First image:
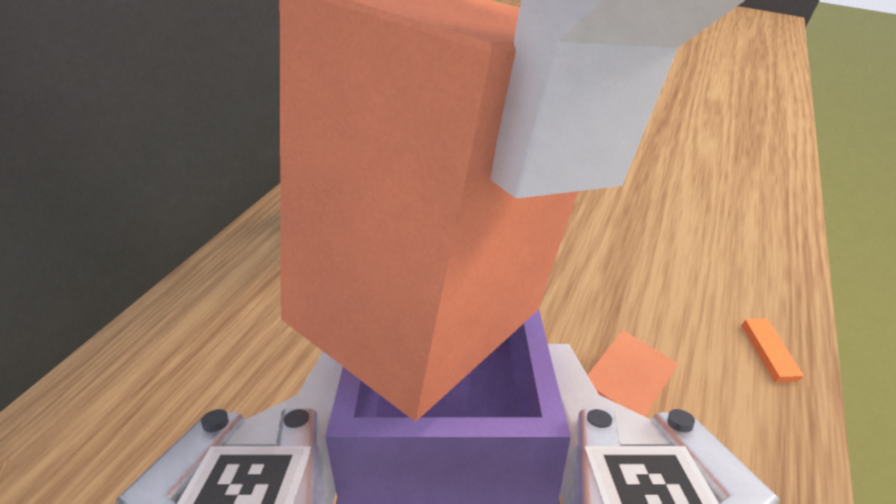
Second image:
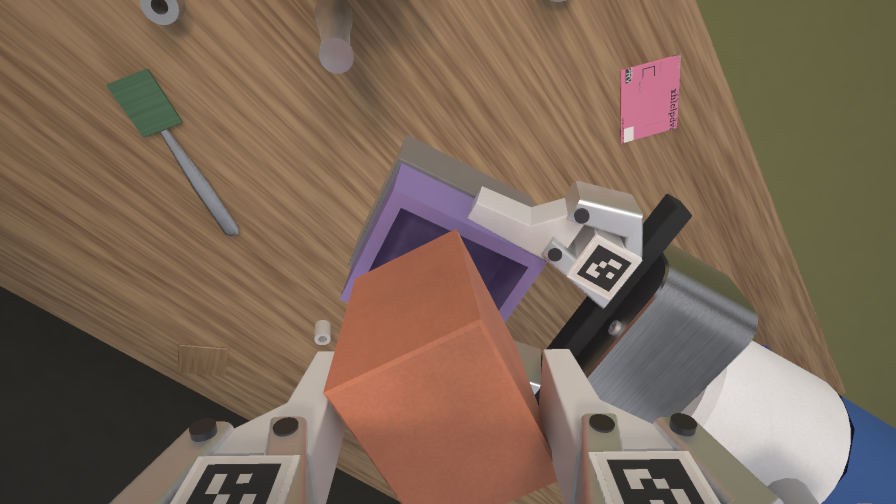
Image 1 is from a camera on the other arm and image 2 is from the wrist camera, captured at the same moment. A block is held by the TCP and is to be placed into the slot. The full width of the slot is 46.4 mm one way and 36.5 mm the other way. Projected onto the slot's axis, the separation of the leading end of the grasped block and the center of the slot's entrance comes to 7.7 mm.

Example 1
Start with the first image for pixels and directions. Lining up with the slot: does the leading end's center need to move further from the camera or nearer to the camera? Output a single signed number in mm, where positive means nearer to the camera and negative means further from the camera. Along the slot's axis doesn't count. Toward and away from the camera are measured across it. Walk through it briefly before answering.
The first image: leading end at x=419, y=316, slot at x=447, y=337
The second image: leading end at x=437, y=310, slot at x=441, y=281
Let g be the gap along the axis, d the offset away from the first image's camera, and s the offset to the right in the first image
s ≈ -6.4 mm
In the first image it looks 4.4 mm out along the axis: 0.75 g + 0.66 d + 0.02 s = 4.4
In the second image it looks -0.6 mm across the axis (right is positive): -0.93 d + 0.38 s = -0.6
Solving: g = 7.8 mm, d = -2.0 mm
Final answer: -2.0
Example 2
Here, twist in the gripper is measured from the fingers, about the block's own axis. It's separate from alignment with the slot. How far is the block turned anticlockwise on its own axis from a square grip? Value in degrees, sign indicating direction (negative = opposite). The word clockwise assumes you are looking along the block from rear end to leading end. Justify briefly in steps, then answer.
Across its leading end, its midline runs from x=364, y=281 to x=482, y=357
Square in the fingers, that would run from x=390, y=273 to x=455, y=371
So it's rolled about 26° anticlockwise
Final answer: 26
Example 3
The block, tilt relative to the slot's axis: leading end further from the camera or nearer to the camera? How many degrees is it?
0 degrees
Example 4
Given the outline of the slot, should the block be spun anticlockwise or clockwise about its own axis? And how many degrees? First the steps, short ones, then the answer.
Across its leading end, its midline runs from x=364, y=281 to x=482, y=357
Matched to the slot, that would run from x=341, y=306 to x=495, y=327
So it's rolled about 37° clockwise
Final answer: Anticlockwise, 37 degrees
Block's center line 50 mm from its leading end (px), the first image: x=461, y=88
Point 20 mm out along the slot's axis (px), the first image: x=447, y=264
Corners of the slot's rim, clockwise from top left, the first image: x=380, y=279, x=515, y=279, x=542, y=417, x=353, y=417
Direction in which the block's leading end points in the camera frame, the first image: [-0.17, 0.84, 0.52]
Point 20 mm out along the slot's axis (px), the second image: x=439, y=316
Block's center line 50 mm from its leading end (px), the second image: x=447, y=405
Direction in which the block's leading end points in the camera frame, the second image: [-0.06, -0.34, 0.94]
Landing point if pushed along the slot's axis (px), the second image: x=438, y=297
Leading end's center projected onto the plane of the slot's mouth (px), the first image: x=420, y=343
